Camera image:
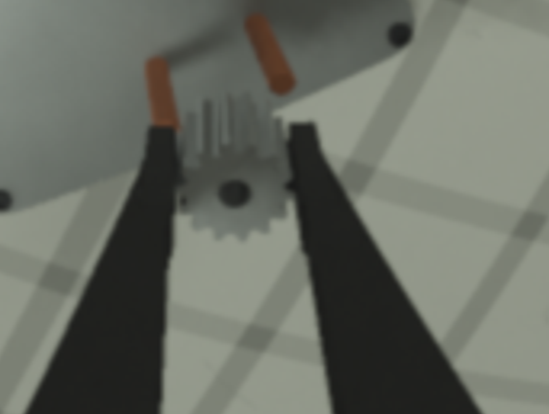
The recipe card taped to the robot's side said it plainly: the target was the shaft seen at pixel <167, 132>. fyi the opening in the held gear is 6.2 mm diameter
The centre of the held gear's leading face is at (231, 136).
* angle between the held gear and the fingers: 0°
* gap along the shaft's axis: 1.07 cm
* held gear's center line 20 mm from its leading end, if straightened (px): (247, 186)
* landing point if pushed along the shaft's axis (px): (224, 113)
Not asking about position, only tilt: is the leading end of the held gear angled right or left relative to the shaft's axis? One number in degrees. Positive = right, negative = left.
6
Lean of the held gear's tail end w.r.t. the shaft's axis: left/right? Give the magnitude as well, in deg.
left, 6°
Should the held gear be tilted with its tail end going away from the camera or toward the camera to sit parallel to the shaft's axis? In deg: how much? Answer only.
away, 2°
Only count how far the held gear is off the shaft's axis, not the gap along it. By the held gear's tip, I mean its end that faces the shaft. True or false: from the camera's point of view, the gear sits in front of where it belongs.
True
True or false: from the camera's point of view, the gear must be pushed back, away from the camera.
True
